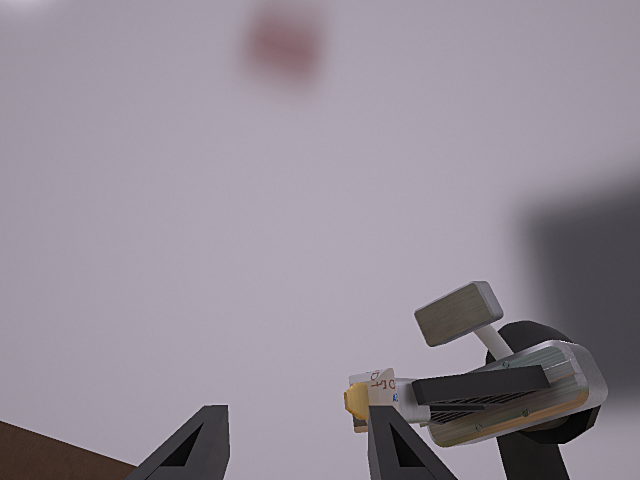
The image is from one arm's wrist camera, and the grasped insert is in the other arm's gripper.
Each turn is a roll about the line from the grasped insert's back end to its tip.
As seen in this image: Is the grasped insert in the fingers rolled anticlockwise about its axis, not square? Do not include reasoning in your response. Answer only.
No
